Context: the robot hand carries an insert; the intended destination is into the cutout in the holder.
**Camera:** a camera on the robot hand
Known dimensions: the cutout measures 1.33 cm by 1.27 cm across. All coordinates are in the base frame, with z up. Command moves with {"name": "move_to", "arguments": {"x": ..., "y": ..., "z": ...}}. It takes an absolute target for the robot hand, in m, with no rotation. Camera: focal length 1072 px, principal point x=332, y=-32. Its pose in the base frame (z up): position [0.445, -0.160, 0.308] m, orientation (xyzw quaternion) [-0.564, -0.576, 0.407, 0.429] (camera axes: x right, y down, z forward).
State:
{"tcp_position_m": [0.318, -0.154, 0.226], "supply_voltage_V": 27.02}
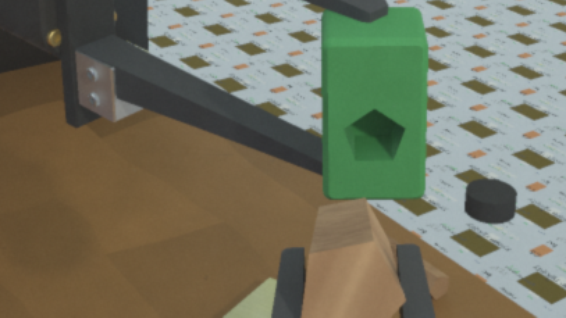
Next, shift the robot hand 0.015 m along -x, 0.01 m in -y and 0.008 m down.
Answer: {"name": "move_to", "arguments": {"x": 0.303, "y": -0.164, "z": 0.218}}
